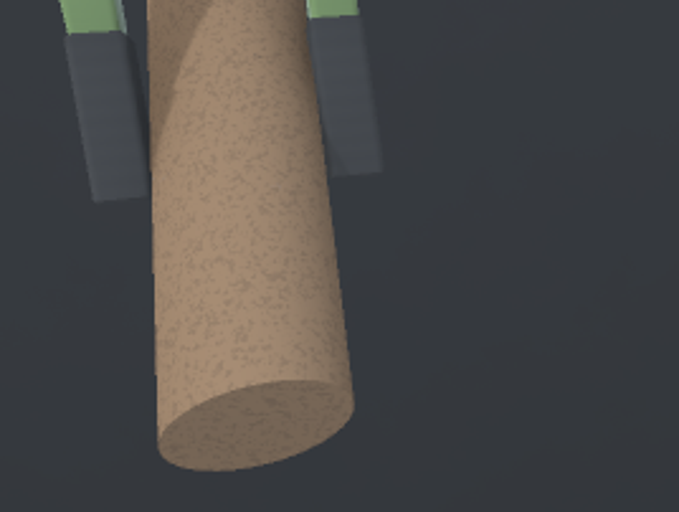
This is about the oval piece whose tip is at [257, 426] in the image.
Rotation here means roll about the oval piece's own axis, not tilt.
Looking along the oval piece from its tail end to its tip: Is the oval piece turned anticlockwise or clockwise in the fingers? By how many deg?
28° clockwise
